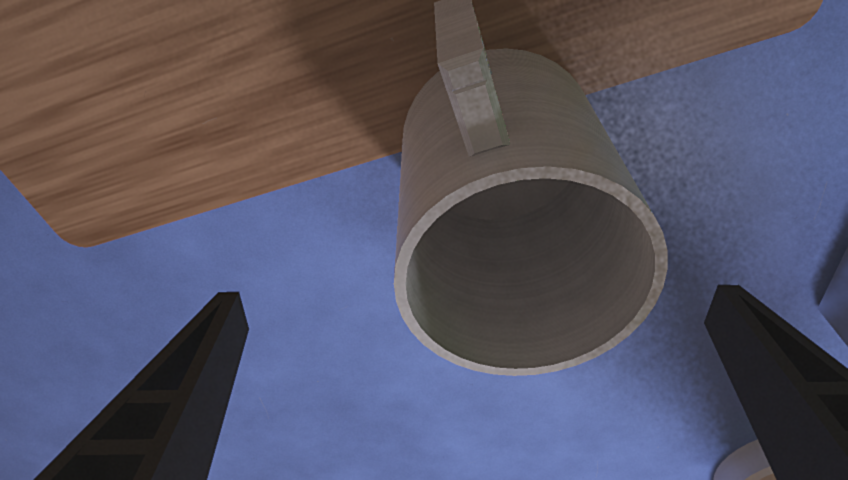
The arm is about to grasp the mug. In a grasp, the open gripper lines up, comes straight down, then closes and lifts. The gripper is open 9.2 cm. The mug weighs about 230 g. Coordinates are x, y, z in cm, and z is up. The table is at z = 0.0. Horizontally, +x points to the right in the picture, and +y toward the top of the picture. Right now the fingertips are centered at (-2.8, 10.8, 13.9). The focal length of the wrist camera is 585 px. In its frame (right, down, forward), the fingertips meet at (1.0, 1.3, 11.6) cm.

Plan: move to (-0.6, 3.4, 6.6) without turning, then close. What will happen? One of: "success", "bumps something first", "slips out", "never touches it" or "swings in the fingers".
slips out

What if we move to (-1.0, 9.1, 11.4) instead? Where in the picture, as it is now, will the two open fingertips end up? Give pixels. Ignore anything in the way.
(353, 293) and (722, 288)

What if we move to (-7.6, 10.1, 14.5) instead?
(2, 357) and (468, 351)

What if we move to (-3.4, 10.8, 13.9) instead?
(217, 310) and (683, 304)

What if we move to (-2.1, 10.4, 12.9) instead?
(295, 296) and (722, 290)

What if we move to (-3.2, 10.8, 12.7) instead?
(241, 270) and (670, 264)

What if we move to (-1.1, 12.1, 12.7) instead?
(334, 223) and (792, 216)

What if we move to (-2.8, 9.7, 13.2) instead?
(261, 325) and (682, 320)
